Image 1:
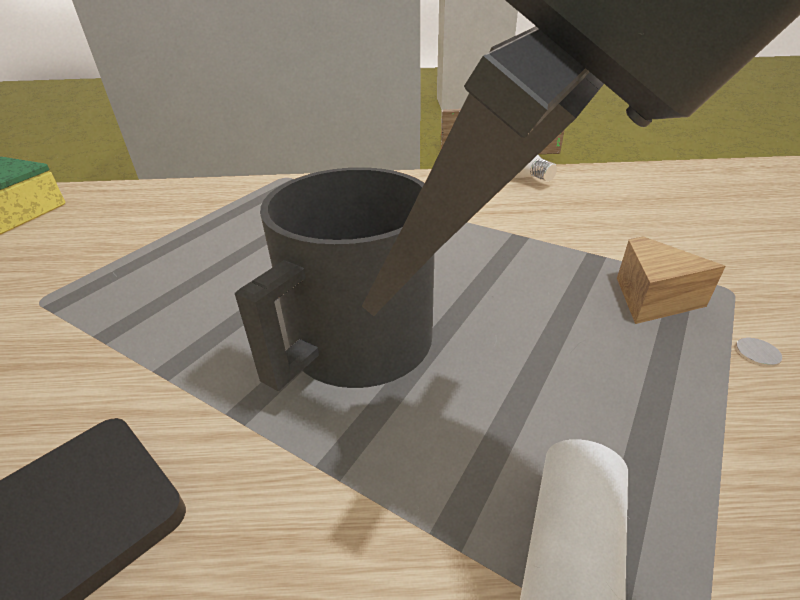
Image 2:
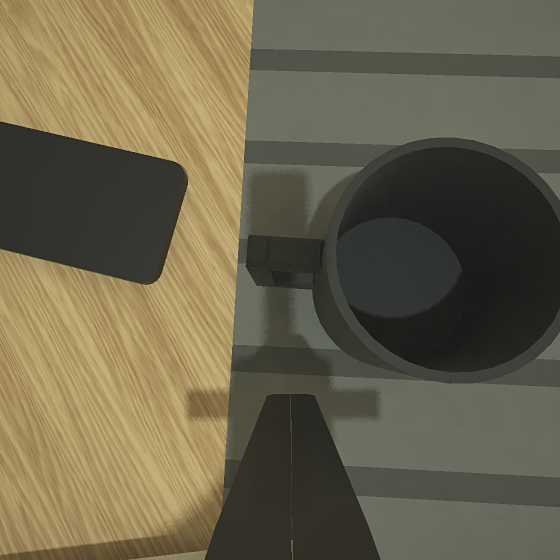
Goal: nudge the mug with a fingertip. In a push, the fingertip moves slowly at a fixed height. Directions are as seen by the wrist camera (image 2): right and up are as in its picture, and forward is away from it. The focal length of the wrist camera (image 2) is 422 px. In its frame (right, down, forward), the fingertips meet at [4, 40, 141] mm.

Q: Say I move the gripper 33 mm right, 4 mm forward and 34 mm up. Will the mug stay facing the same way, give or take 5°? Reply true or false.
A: true
